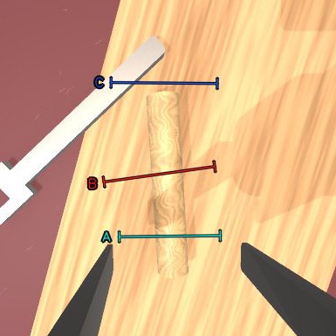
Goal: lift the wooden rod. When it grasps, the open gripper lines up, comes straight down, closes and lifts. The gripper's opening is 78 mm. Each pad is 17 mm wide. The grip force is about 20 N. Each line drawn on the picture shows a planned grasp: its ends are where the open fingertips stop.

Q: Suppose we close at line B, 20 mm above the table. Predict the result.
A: It slips out of the fingers as they lift.
